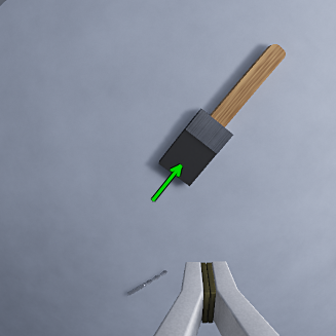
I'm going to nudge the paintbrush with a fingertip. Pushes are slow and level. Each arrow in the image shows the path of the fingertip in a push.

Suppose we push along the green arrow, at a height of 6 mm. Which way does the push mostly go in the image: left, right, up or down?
up

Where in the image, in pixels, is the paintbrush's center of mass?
[217, 120]

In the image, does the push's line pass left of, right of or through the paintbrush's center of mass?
Through it

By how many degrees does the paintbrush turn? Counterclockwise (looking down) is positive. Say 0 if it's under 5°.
0
